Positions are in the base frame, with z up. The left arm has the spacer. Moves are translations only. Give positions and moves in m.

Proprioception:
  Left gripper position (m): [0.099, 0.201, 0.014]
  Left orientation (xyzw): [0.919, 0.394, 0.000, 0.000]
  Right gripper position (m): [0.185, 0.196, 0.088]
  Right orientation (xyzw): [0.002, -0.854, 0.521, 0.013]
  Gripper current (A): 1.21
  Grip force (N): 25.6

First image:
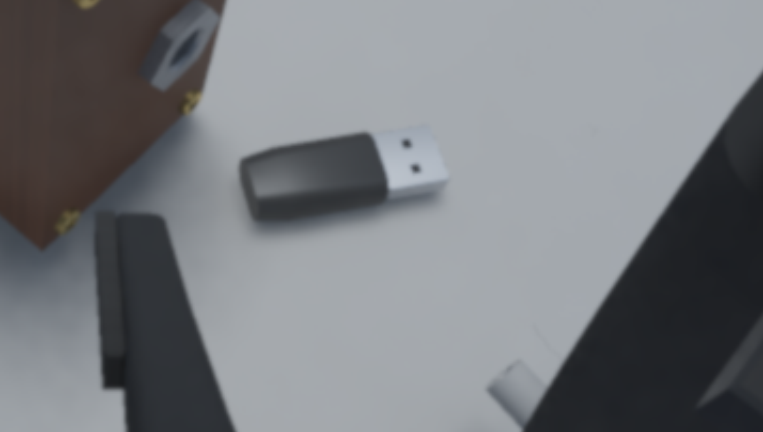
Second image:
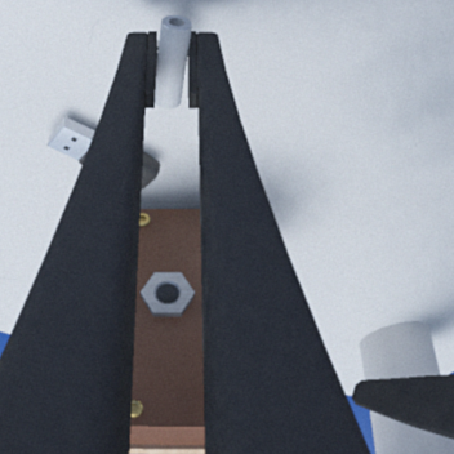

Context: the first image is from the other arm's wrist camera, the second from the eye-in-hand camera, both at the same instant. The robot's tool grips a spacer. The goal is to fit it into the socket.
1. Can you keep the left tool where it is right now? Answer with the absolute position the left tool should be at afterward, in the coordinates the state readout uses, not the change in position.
[0.099, 0.201, 0.014]
